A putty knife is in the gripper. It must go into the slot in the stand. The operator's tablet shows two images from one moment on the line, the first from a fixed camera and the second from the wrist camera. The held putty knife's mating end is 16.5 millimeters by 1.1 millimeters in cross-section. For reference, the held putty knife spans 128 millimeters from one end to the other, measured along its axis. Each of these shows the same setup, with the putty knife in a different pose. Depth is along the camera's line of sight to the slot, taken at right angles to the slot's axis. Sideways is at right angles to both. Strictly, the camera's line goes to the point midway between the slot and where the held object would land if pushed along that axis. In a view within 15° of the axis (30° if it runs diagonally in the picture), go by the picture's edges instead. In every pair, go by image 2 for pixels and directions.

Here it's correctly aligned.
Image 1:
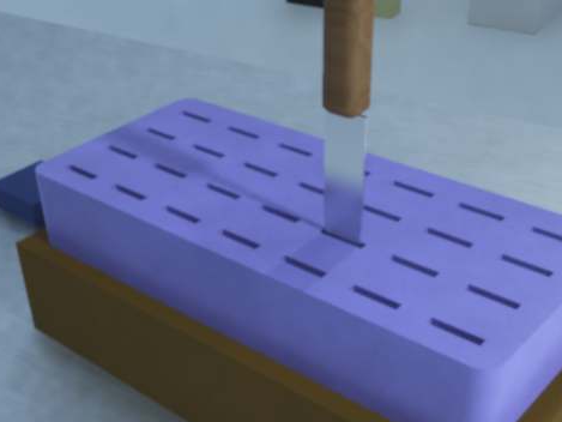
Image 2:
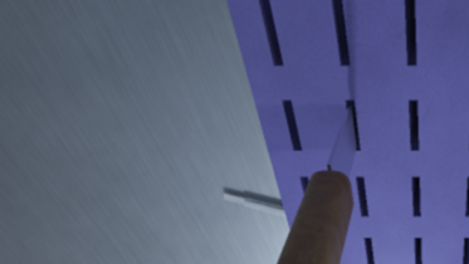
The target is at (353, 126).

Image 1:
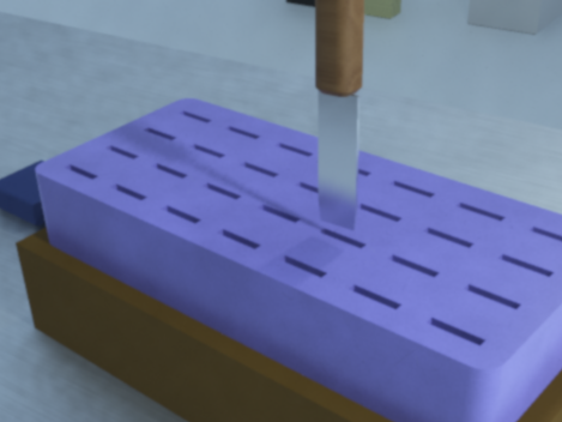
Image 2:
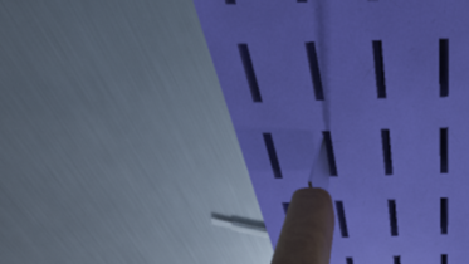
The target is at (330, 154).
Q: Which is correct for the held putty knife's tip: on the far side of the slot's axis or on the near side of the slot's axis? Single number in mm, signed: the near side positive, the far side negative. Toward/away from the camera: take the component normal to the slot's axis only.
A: 2
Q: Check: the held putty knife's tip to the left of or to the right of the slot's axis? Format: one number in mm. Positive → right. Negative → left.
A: -1
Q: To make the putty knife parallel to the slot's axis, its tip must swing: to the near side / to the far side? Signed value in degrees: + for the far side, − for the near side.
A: -6

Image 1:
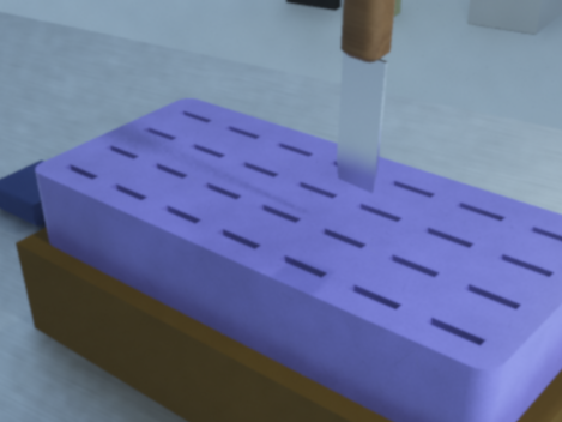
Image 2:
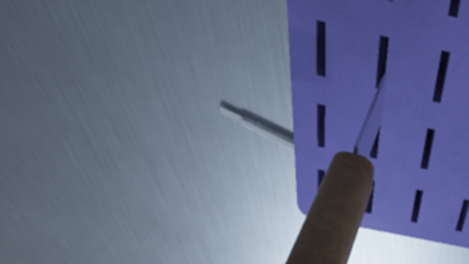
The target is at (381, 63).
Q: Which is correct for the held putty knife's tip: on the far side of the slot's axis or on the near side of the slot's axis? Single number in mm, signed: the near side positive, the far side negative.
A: -1
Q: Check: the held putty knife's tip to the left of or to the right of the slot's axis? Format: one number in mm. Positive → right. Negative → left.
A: 4
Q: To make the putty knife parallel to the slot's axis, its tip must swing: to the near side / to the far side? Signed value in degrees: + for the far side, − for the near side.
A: 5

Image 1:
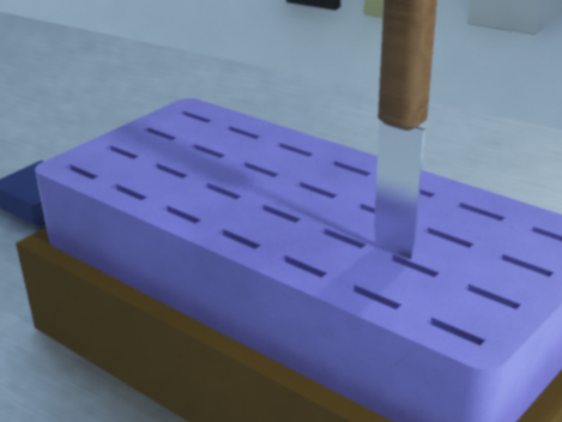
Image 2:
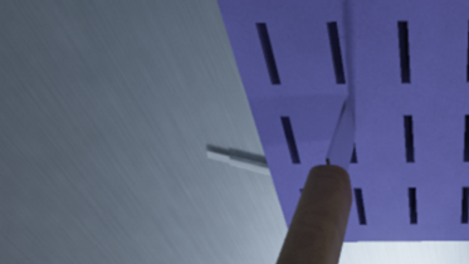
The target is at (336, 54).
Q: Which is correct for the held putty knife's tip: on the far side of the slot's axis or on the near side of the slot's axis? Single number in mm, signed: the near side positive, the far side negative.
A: -17
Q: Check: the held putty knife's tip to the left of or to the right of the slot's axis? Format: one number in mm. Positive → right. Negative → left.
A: 12
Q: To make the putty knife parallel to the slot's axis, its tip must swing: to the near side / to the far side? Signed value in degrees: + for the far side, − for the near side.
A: 0

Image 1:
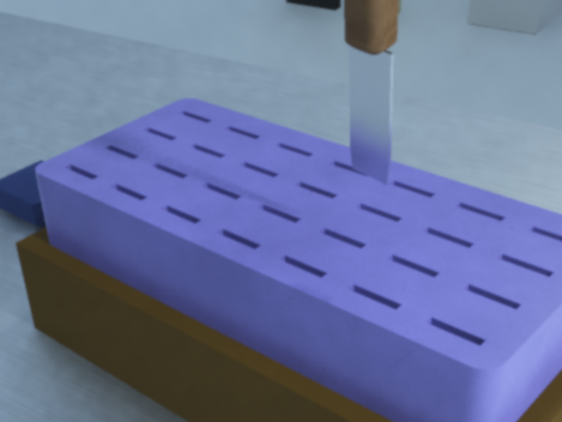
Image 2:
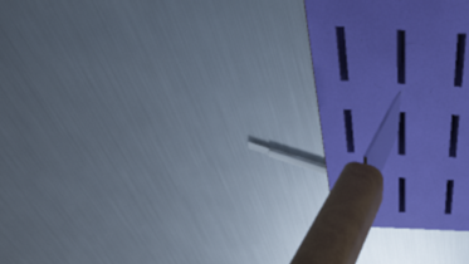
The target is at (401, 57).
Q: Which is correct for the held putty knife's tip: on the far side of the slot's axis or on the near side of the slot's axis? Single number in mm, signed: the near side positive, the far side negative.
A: -10
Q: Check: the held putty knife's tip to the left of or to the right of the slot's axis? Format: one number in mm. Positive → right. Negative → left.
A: 2
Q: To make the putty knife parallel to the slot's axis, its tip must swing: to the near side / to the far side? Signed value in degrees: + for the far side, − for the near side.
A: 5
